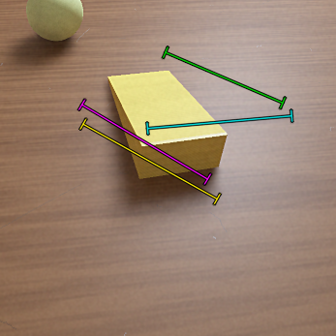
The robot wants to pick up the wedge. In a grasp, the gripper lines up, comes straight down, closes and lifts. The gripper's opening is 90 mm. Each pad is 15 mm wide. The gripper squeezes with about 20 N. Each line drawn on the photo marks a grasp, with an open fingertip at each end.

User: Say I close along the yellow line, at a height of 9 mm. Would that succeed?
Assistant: No
